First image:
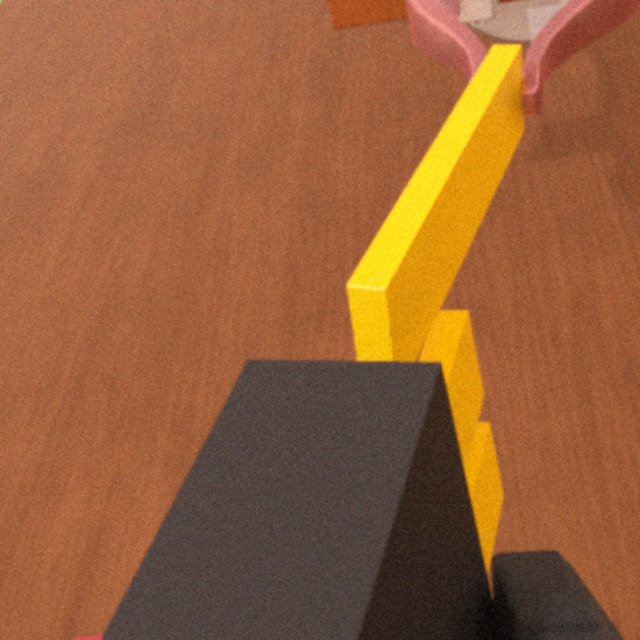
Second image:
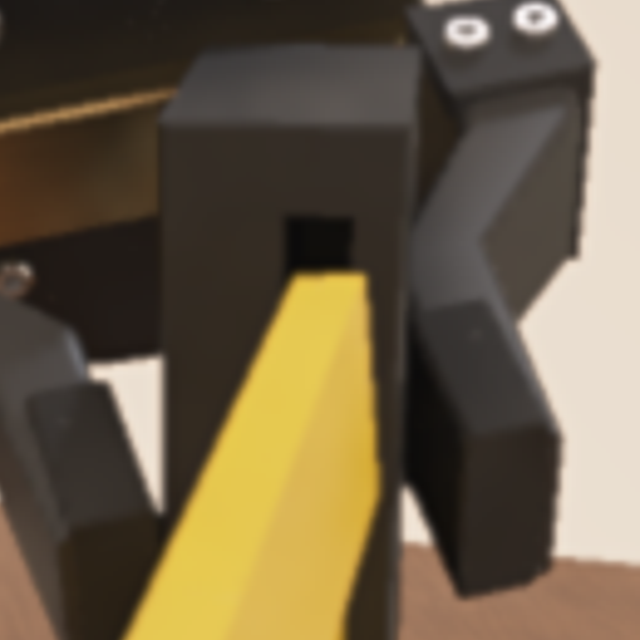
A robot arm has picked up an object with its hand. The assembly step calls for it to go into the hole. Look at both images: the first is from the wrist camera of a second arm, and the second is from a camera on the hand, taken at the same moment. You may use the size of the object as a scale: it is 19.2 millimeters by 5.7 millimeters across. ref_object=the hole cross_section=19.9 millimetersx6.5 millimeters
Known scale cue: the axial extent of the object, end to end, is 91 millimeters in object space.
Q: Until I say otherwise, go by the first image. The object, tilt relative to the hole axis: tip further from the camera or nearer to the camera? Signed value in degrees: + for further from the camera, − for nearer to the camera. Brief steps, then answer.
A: Tip at [373, 342]
50 mm back along its center line: [460, 179]
If it were straight, that would be at [441, 168]
The difference has a component of 3.8 px further from the camera
At about 4.74 px/mm, that's 3.8 / 4.74 = 0.8 mm
Its back end leans asin(0.8 / 50) = 1° that way, so its tip points nearer to the camera
Answer: -1
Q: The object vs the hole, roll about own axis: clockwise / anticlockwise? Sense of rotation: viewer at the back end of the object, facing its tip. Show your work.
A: Across its tip, its midline runs from [354, 340] to [392, 345]
Matched to the hole, that would run from [354, 342] to [391, 343]
So it's rolled about 5° anticlockwise
Answer: anticlockwise
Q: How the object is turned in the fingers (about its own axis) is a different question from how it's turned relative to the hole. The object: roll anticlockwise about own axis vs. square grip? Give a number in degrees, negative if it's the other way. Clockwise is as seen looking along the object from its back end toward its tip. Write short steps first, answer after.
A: Across its tip, its midline runs from [354, 340] to [392, 345]
Square in the fingers, that would run from [354, 342] to [391, 343]
So it's rolled about 5° anticlockwise
Answer: 5
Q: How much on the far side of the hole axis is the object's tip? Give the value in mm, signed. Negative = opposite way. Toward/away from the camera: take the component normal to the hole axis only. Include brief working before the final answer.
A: The first image: tip at [373, 342], hole at [348, 470]
The second image: tip at [337, 386], hole at [316, 321]
Let g be the gap along the axis, d the offset away from the first image's camera, and s the offset to the right in the first image
s ≈ -2.9 mm
In the first image it looks 18.2 mm out along the axis: 0.76 g - 0.65 d - 0.01 s = 18.2
In the second image it looks 4.9 mm out along the axis: 0.23 g + 0.76 d + 0.6 s = 4.9
Solving: g = 24.9 mm, d = 1.2 mm
Answer: 1.2
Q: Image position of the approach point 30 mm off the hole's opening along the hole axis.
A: [402, 322]
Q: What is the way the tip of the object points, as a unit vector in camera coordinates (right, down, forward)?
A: [-0.39, 0.54, -0.75]
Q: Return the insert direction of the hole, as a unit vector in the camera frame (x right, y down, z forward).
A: [-0.32, 0.58, -0.75]
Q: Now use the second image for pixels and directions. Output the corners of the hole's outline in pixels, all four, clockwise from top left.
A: [284, 214], [353, 215], [348, 425], [280, 423]
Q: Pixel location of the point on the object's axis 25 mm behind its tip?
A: [302, 482]
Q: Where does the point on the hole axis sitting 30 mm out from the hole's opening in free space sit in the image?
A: [298, 404]
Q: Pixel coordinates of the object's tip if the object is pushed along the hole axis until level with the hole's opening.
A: [349, 319]
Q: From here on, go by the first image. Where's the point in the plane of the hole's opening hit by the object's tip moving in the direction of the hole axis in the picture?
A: [324, 468]
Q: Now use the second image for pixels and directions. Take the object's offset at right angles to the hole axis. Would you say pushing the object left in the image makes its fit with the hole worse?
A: No
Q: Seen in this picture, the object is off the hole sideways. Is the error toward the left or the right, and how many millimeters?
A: Toward the right, 3.1 mm
